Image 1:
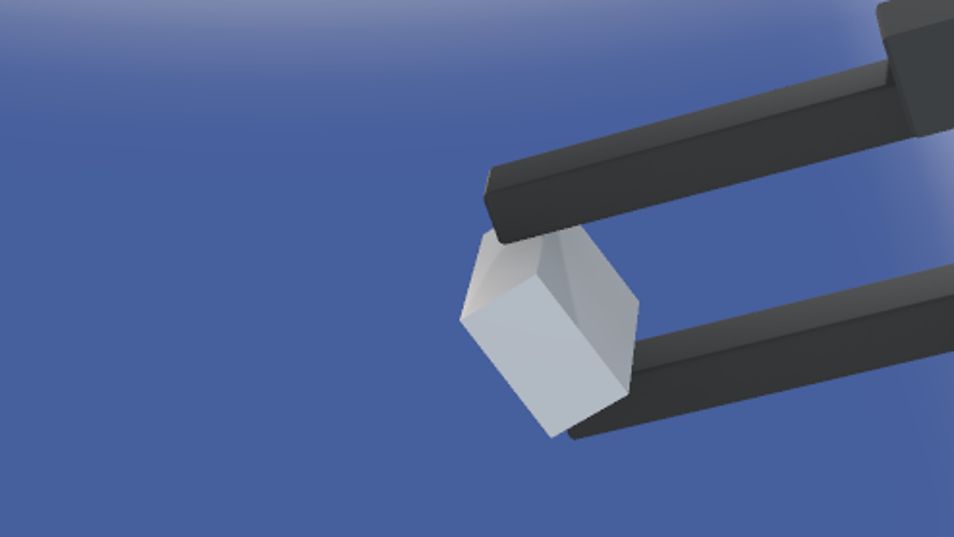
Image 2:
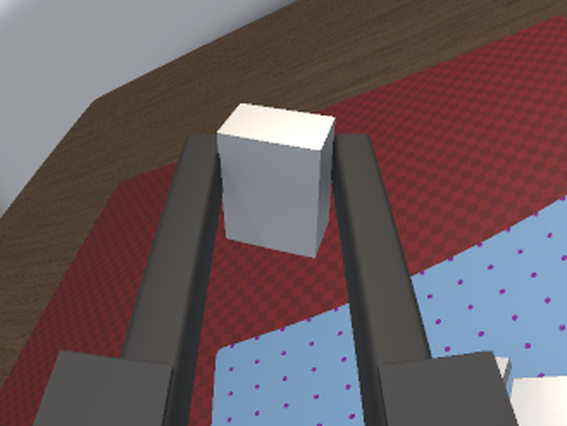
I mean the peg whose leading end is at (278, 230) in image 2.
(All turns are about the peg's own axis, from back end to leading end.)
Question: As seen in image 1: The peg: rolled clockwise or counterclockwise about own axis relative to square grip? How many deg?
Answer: Counterclockwise, 18 degrees

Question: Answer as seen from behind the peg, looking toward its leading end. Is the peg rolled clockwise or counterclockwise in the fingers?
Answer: Clockwise
